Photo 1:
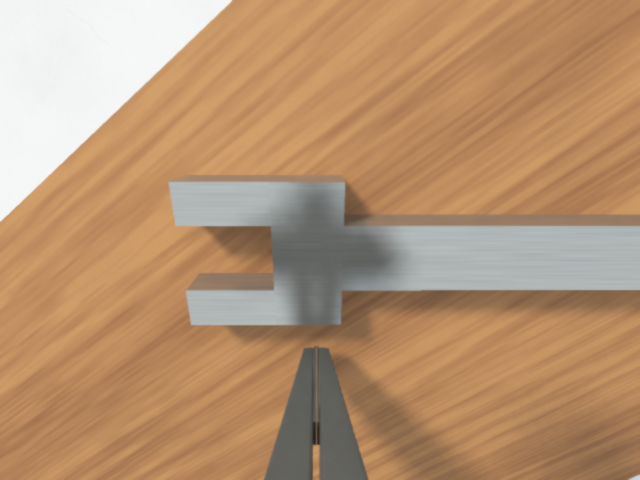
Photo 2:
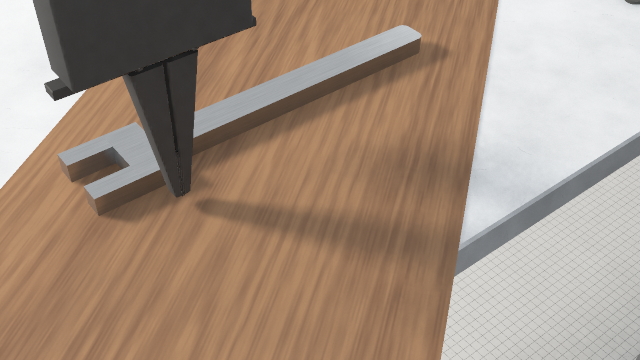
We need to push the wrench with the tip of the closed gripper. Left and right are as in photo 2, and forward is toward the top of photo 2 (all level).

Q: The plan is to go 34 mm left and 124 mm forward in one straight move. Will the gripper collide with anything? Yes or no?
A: Yes
